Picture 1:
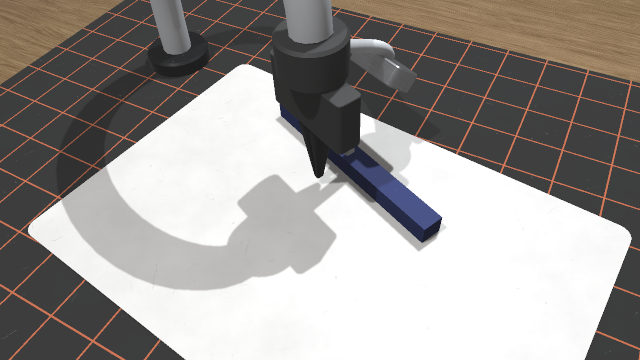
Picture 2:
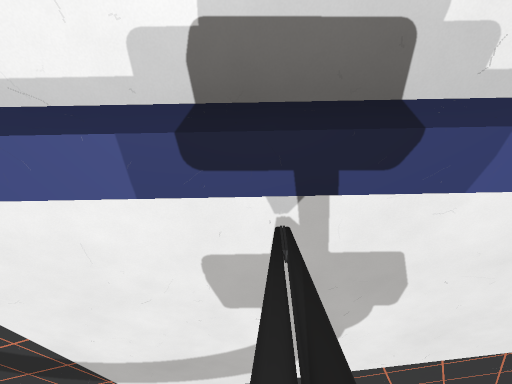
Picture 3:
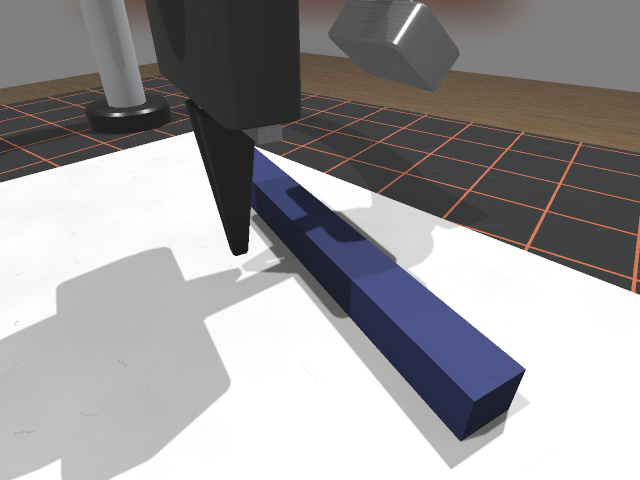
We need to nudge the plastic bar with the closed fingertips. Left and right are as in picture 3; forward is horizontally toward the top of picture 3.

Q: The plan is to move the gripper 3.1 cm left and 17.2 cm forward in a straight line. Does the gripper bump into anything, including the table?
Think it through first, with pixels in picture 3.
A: Path of the gripper's tip: (239, 252) to (236, 144)
Height above the table: 1.1 cm to 1.1 cm
After 8.1 cm, a finger hits the plastic bar at (244, 173).
Answer: Yes
